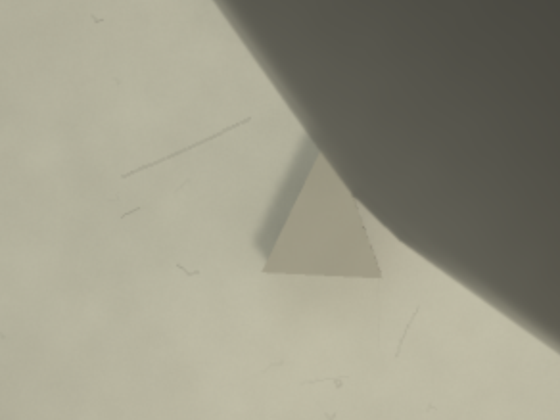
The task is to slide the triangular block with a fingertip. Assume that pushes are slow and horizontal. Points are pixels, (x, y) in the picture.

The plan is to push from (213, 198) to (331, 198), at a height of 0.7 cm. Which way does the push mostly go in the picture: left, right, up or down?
right

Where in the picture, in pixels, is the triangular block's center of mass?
(326, 227)

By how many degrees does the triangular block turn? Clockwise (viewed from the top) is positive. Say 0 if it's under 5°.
31
